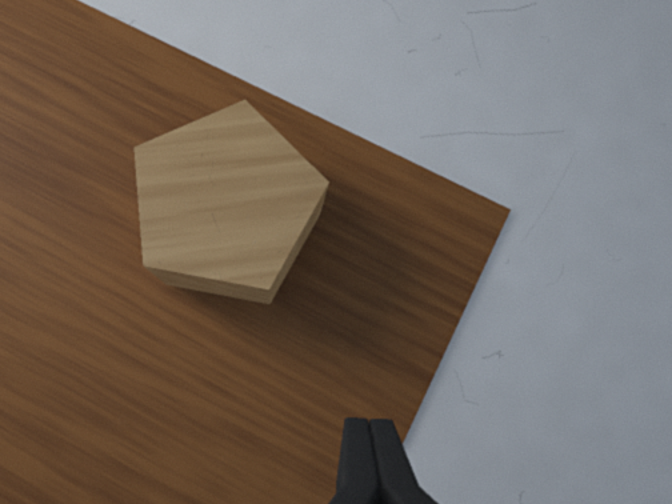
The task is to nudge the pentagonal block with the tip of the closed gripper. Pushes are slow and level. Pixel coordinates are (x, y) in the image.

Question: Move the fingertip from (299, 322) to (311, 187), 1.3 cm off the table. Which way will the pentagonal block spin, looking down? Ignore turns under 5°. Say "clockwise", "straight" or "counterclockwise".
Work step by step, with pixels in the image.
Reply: In the image, it goes mostly up.
The center of mass is at (228, 211). Projected to the push's height, it's at (229, 215).
The push's line passes right of the center of mass.
Pushing up, right of the center of mass, turns it counterclockwise.
Answer: counterclockwise
